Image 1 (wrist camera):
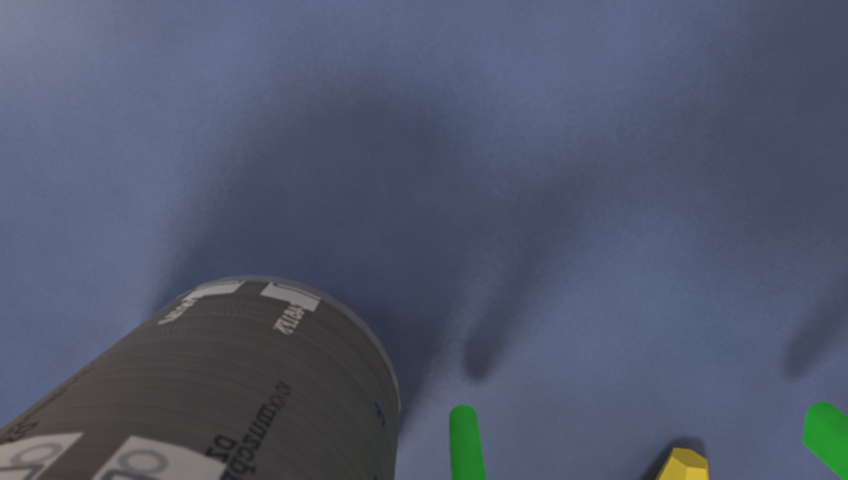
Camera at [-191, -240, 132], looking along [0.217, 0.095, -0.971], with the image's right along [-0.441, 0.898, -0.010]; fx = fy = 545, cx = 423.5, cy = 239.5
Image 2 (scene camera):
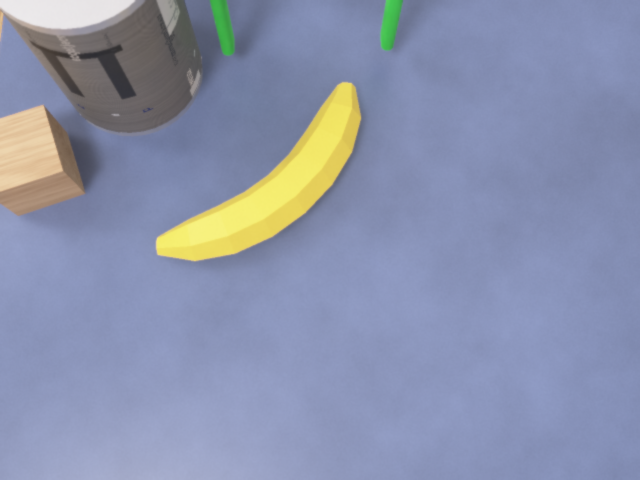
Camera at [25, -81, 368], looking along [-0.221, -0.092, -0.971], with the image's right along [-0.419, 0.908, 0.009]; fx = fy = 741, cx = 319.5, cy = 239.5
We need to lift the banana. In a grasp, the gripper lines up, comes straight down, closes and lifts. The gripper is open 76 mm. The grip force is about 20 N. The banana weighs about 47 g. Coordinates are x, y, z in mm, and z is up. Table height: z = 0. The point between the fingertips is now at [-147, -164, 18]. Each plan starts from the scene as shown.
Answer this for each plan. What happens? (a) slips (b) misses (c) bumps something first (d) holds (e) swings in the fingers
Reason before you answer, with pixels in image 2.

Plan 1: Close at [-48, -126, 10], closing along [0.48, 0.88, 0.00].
Open fingertips: [248, 185] and [338, 305]
Their height above the table: 10 mm
Way in: clear.
The fingers overlap it by 14 mm from their tips.
Width at the pads: 28 mm
Once gripped, the pads press on it about 10° from head-on.
Weight: about 47 g
Center of mass: [279, 185], 16 mm horizontally from the middle of where it's gripped
The pads can hold that.
Answer: d

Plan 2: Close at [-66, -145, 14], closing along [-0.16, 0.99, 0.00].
Open fingertips: [202, 176] and [348, 216]
Their height above the table: 14 mm
Way in: clear.
The fingers overlap it by 10 mm from their tips.
They meet a corner or a slope.
That's too steep for friction to hold.
Answer: a

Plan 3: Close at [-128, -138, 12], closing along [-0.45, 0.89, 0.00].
Open fingertips: [264, 100] and [410, 95]
Their height above the table: 12 mm
Way in: clear.
The fingers overlap it by 7 mm from their tips.
They meet a corner or a slope.
That's too steep for friction to hold.
Answer: a
